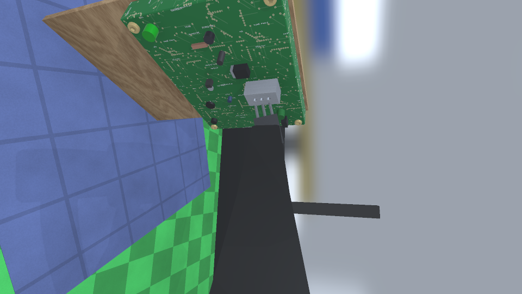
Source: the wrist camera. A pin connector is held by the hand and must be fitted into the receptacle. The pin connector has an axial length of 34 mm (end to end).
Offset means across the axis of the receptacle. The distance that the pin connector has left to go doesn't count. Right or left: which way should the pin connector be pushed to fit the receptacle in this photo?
It should be pushed to the left.
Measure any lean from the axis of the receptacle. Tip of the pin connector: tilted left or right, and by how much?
Left by 17°
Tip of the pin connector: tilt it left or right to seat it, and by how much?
Right by 17°
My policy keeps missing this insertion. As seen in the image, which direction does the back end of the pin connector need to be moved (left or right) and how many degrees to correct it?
Left, 17 degrees
